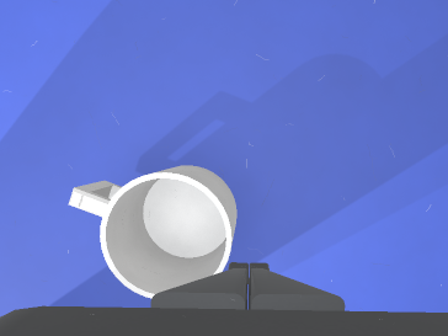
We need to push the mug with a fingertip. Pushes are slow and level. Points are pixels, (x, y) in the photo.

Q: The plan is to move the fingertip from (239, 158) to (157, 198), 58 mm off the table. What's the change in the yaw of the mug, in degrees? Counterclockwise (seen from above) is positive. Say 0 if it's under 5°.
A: 31
